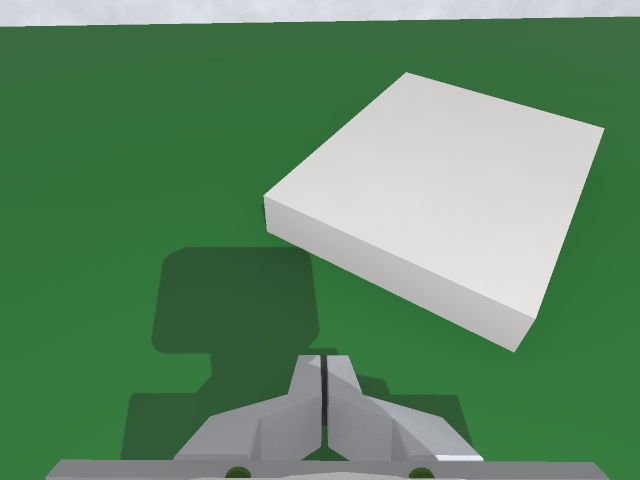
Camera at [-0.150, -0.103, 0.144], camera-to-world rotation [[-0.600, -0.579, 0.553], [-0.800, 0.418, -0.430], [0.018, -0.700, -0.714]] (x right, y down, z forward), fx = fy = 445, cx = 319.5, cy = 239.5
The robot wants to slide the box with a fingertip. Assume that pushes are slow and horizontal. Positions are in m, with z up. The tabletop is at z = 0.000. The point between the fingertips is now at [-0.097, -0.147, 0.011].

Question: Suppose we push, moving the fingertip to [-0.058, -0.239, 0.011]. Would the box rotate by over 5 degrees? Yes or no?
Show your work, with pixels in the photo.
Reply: The push goes from [323, 378] to [430, 203].
In the photo, it goes mostly up.
The center of mass is at [446, 176].
The push's line passes through the center of mass.
Pushing up, through the center of mass, slides it with almost no turn.
Answer: No
